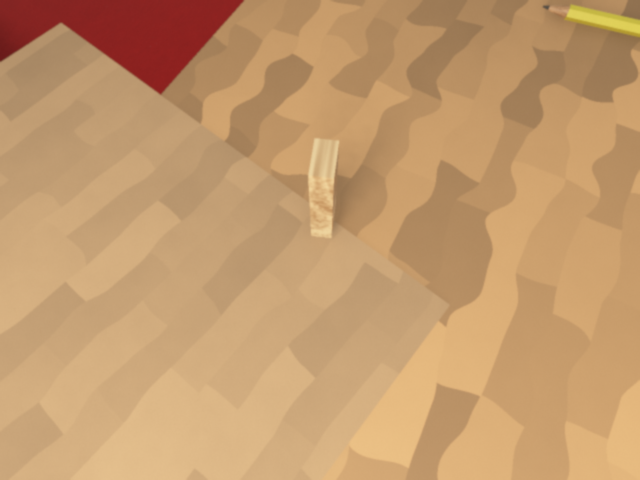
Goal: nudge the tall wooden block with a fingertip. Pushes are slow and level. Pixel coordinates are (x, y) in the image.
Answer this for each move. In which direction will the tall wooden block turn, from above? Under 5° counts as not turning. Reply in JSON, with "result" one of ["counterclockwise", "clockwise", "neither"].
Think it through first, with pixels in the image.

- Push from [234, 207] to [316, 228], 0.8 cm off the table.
Center of mass: [323, 192]
Looking along the push, its line passes 1.0 cm right of the center of mass.
Pushing on the right turns it counterclockwise.
Answer: {"result": "counterclockwise"}
